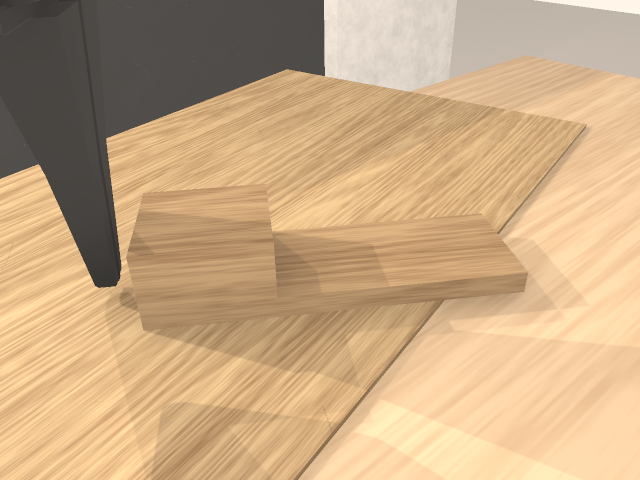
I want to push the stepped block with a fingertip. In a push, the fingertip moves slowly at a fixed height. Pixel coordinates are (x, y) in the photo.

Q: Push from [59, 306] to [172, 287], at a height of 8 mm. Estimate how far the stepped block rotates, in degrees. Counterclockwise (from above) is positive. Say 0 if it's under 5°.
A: 0
